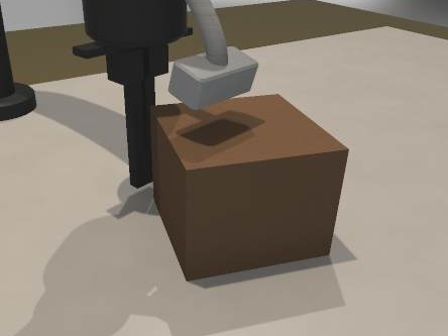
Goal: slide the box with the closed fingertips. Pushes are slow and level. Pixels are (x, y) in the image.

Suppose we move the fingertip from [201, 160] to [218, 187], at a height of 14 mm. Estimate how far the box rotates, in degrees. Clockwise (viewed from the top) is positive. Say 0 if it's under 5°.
0
